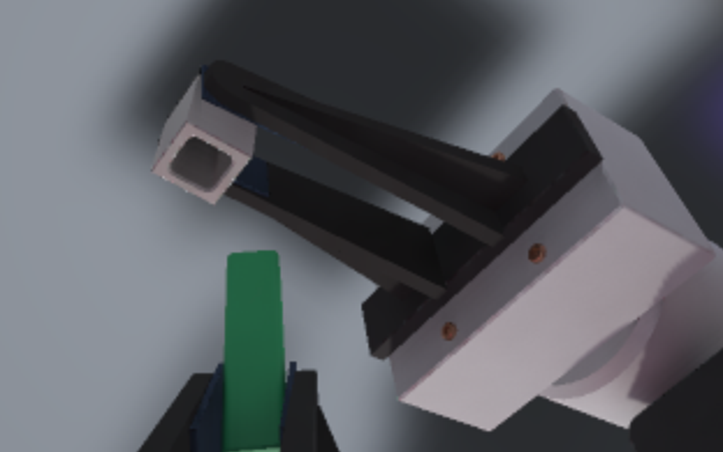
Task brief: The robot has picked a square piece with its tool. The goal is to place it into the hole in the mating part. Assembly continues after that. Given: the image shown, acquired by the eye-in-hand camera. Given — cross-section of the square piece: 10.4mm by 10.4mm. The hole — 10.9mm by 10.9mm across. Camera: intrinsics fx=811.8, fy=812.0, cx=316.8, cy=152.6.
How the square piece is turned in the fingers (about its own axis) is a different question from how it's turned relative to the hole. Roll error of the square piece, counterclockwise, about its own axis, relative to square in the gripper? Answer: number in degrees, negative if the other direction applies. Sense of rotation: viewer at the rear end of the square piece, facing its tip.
0.0

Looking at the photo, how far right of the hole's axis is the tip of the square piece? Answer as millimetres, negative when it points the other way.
14.6

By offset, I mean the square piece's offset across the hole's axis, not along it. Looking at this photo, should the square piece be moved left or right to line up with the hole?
It should be moved left.

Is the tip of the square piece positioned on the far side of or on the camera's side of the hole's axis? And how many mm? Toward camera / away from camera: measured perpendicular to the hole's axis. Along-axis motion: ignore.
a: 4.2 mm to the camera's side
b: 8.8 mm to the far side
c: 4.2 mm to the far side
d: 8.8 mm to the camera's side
b

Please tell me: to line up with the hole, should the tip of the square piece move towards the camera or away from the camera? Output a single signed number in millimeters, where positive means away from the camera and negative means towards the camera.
-8.8

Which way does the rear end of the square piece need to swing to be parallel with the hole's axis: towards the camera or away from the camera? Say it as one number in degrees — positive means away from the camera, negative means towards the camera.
1.3

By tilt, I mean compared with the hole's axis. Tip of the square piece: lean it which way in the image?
Right

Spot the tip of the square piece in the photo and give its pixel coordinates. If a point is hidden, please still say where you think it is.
[254, 269]

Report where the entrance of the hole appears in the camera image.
[200, 164]

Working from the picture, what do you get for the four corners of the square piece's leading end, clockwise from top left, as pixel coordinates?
[228, 253], [276, 249], [279, 284], [232, 288]

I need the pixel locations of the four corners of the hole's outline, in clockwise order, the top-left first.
[191, 135], [235, 159], [209, 192], [166, 169]

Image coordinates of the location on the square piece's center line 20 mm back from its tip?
[255, 343]

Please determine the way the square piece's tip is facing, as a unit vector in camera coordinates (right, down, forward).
[-0.07, -0.56, 0.83]

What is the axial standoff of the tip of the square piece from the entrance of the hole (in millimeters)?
20.2

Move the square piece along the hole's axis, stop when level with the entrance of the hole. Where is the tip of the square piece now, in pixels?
[261, 207]
